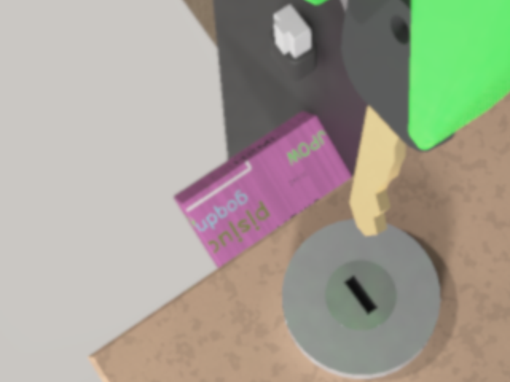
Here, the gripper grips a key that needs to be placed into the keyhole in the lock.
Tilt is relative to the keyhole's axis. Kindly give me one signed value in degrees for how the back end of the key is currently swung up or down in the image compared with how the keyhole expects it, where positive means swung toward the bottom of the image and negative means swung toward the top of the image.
-19.8°

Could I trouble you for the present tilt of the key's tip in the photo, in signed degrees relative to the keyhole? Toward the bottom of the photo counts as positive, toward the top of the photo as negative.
+19.8°

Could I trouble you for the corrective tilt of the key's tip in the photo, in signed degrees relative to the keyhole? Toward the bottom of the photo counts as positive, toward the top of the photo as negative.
-19.8°

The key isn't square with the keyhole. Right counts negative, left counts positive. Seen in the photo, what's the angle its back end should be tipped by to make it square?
6.5°
